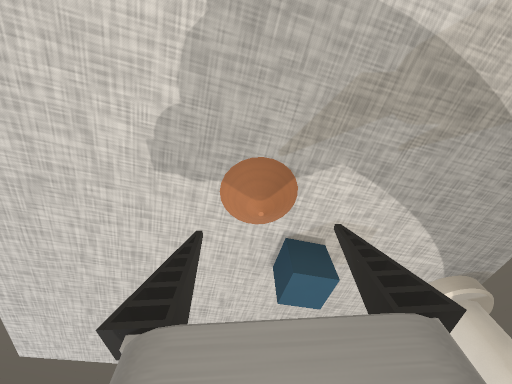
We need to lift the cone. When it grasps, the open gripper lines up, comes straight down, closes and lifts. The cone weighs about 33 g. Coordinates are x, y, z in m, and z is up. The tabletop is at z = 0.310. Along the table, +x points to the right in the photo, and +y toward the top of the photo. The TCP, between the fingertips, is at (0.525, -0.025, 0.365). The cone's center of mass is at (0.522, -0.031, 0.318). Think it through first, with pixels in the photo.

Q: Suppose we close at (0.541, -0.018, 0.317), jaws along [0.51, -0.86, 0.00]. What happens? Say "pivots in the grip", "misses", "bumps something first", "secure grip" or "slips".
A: Open fingertips: (257, 140) and (305, 218)
Their height above the table: 0.007 m
Way in: clear.
The fingers overlap it by 0.004 m from their tips.
They meet a corner or a slope.
That's too steep for friction to hold.
Answer: slips
